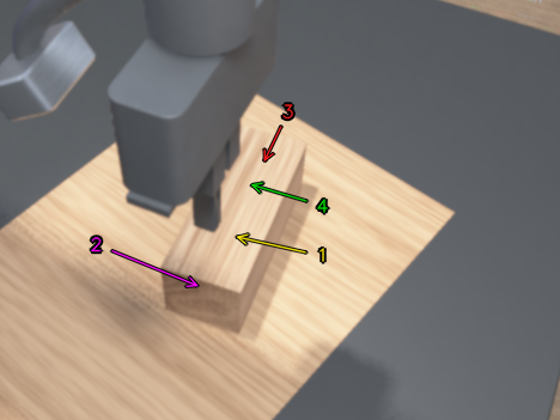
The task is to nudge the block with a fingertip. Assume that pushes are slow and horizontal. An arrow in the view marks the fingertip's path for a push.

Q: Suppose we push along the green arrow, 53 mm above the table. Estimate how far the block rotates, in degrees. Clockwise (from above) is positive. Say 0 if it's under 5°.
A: -20
